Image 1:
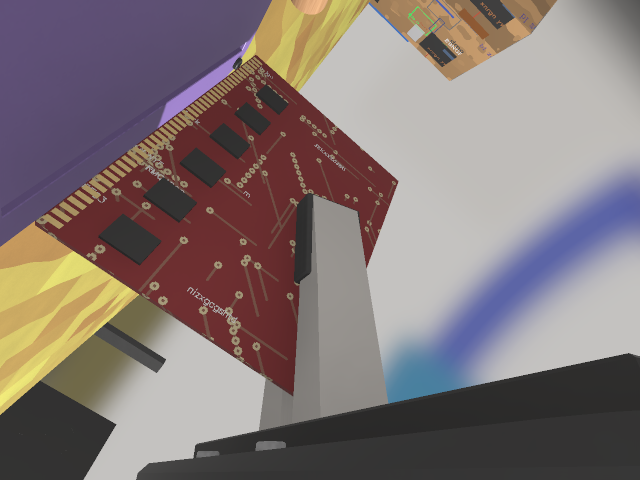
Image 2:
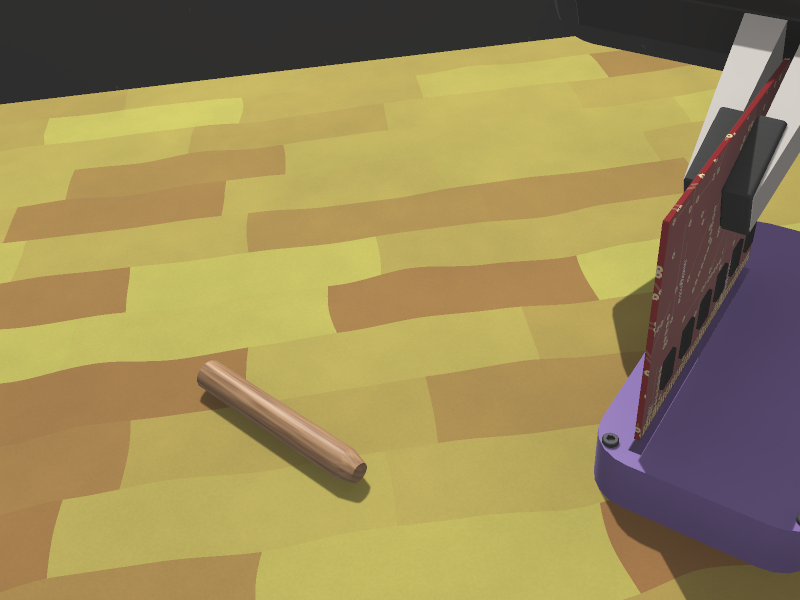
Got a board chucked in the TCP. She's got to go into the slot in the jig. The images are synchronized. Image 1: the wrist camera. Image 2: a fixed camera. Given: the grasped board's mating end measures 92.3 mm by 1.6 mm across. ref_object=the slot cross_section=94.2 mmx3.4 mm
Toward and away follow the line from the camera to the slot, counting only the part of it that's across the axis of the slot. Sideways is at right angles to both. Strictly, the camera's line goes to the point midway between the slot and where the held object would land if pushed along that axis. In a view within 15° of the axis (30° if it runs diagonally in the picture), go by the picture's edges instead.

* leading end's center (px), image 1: (177, 114)
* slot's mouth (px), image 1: (160, 104)
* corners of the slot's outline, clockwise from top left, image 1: (4, 206), (245, 43), (241, 51), (6, 215)
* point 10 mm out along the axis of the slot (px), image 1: (191, 129)
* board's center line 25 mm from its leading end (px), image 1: (250, 173)
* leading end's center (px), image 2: (697, 339)
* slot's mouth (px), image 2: (696, 349)
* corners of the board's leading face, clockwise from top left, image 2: (741, 261), (746, 262), (643, 435), (637, 433)
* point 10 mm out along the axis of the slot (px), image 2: (700, 324)
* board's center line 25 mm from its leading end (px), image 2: (709, 272)
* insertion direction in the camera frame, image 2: [0.07, 0.78, 0.62]
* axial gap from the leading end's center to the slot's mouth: 4.7 mm
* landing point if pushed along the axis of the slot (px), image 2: (695, 350)
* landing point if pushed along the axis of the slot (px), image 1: (162, 103)

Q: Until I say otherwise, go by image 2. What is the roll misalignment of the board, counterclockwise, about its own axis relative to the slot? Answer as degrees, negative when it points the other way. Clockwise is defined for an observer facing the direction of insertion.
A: 0

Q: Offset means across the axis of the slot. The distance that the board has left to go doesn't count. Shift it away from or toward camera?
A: Away

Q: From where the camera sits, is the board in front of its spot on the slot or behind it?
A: in front

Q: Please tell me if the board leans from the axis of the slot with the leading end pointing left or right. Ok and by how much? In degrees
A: 0 degrees
